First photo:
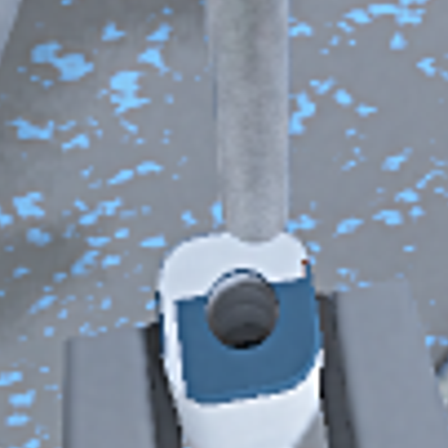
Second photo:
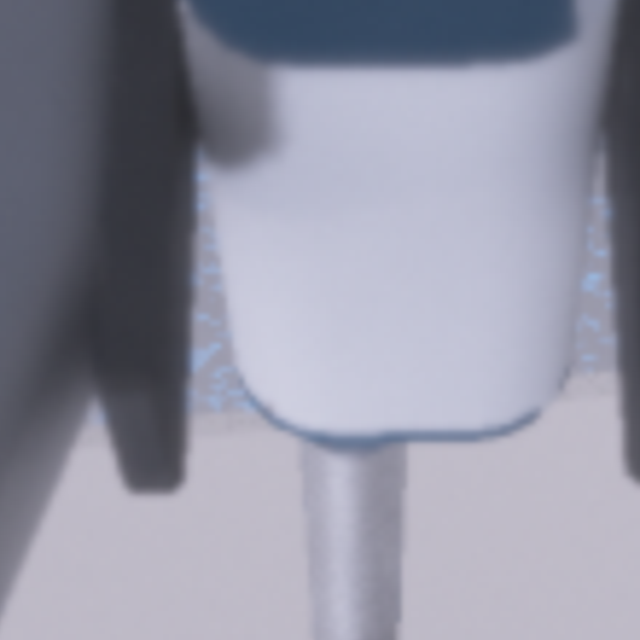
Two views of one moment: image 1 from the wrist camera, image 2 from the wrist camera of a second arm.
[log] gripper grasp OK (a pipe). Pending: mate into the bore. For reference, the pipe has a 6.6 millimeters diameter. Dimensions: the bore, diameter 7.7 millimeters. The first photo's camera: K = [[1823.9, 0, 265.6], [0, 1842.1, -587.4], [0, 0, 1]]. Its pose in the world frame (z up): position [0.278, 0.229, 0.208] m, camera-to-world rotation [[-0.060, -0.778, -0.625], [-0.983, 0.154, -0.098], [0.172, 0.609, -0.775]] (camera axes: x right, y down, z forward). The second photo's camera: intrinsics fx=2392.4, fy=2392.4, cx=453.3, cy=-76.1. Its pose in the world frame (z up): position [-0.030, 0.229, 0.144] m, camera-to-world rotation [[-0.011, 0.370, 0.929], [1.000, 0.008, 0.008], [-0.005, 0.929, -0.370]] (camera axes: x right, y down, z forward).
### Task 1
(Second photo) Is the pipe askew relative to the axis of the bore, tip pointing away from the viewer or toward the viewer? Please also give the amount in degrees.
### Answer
Toward, 3 degrees
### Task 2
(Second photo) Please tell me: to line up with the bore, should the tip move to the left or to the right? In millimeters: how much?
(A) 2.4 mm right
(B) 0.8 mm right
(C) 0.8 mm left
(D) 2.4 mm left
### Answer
A
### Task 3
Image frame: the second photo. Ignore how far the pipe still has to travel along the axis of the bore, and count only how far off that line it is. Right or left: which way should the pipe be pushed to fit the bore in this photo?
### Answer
It should be pushed to the right.
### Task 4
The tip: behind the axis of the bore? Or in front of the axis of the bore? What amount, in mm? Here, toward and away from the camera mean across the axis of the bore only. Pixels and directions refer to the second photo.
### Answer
Behind, 3.6 mm
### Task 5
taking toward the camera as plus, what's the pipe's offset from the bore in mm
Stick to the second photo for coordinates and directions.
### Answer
-3.6 mm
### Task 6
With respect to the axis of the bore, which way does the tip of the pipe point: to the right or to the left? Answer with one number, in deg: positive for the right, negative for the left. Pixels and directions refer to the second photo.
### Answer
1
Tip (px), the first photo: (255, 208)
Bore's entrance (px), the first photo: (242, 308)
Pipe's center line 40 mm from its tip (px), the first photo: (248, 36)
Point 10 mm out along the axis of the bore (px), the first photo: (239, 283)
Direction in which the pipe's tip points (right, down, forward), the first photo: [0.01, 0.66, 0.75]
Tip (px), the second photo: (353, 403)
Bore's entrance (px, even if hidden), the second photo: (393, 294)
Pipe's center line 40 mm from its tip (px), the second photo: (355, 599)
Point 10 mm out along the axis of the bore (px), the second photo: (394, 376)
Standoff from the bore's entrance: 21.6 mm
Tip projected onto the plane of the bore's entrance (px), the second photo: (343, 232)
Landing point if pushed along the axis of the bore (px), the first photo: (260, 268)
